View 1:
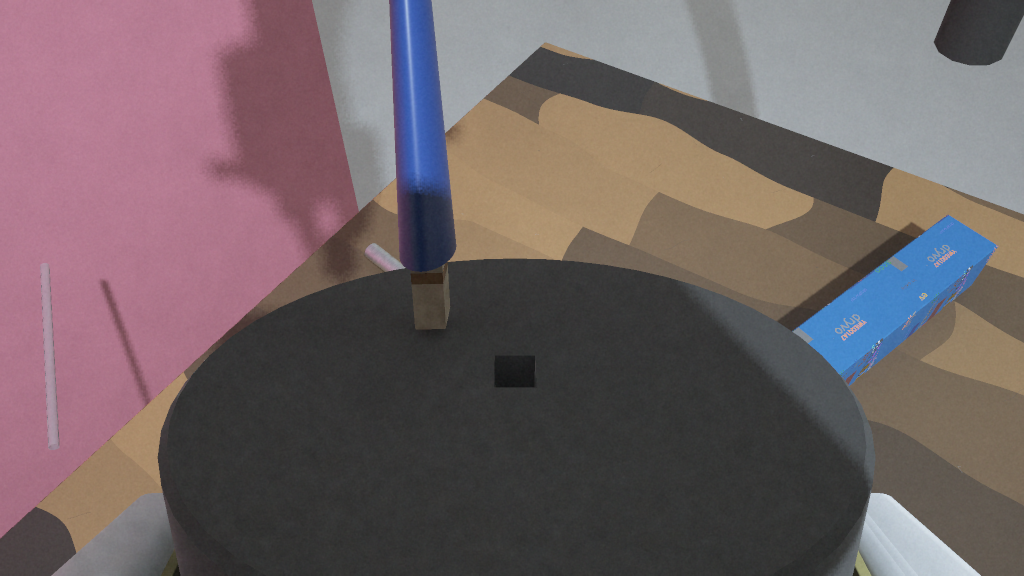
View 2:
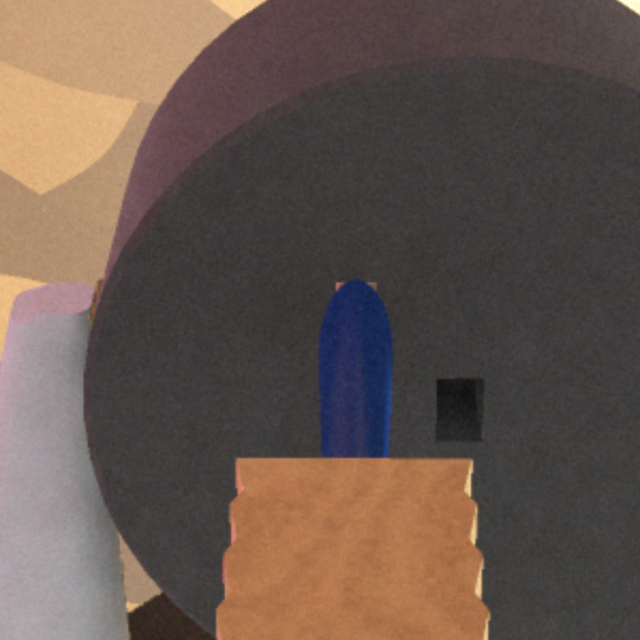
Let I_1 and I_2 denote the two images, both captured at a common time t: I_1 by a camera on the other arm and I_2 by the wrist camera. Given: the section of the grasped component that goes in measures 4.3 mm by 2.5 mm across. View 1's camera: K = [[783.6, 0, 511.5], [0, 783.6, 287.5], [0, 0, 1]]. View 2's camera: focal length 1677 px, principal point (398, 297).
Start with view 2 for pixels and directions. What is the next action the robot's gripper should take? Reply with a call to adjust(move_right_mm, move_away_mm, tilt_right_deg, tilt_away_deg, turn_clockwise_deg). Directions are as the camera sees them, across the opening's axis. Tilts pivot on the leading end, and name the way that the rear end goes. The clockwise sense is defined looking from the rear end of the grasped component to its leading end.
adjust(6.0, 8.5, 1, 2, 0)
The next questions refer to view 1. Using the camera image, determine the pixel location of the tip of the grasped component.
(433, 319)
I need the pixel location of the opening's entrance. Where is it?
(515, 370)
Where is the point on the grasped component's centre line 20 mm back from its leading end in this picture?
(416, 76)
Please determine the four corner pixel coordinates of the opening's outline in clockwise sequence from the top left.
(494, 355), (534, 355), (536, 387), (493, 387)
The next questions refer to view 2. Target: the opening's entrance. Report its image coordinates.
(460, 410)
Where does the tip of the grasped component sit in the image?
(356, 311)
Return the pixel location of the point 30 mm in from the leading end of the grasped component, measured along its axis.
(353, 587)
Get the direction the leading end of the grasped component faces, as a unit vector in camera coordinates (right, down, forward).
[-0.02, -0.43, 0.90]
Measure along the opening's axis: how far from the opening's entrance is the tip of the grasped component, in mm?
0.6 mm
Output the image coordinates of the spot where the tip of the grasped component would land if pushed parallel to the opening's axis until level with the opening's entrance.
(356, 307)
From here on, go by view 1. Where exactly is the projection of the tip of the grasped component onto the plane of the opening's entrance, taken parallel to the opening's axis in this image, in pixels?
(433, 325)
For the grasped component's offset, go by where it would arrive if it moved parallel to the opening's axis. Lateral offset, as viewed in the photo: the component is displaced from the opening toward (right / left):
Left
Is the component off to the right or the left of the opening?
It's off to the left.
